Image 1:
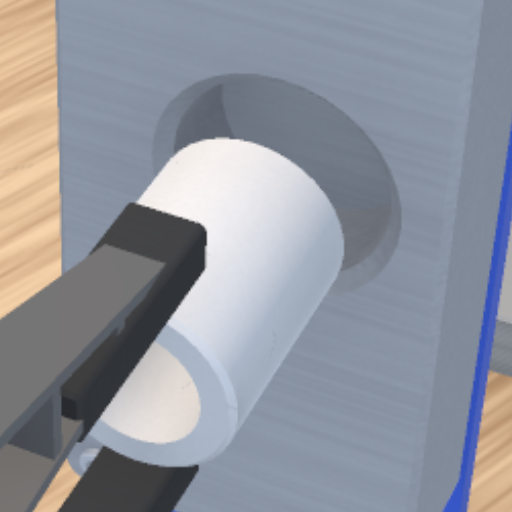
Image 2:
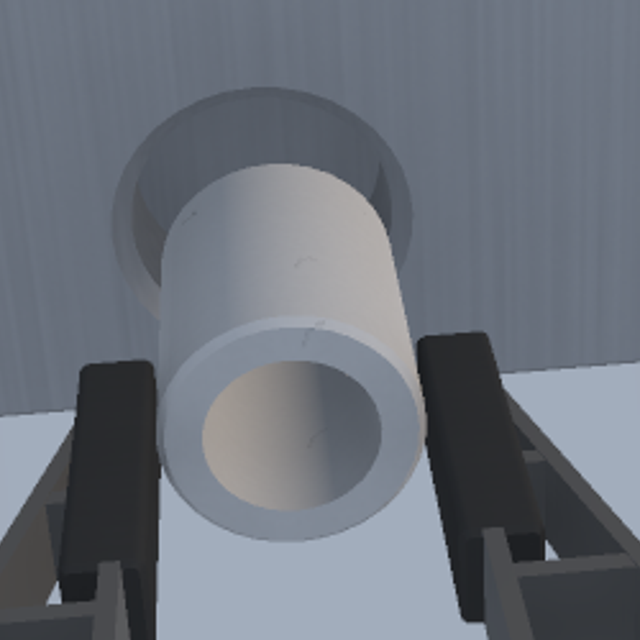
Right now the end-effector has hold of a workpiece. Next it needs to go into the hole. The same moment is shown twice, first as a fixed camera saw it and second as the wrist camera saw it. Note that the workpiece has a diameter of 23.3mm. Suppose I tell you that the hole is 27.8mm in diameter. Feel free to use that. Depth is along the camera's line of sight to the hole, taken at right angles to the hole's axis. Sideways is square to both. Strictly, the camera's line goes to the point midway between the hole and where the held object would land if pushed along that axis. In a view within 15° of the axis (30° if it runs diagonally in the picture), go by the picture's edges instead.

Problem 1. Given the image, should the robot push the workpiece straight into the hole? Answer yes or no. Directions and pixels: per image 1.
Yes. It's lined up and straight, so slide it straight in.
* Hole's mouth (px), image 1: (273, 189)
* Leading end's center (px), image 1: (249, 223)
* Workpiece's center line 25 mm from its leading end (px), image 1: (153, 358)
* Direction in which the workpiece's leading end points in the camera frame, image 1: [0.44, -0.58, 0.69]
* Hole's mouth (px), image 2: (263, 225)
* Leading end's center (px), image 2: (277, 267)
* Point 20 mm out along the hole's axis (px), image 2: (270, 324)
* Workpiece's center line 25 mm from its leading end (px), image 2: (289, 406)
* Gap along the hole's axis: 8.4 mm
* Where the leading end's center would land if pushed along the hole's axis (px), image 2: (273, 228)
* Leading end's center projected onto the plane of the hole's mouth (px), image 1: (278, 183)

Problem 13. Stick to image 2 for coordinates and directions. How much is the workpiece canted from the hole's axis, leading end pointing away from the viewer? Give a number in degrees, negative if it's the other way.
0
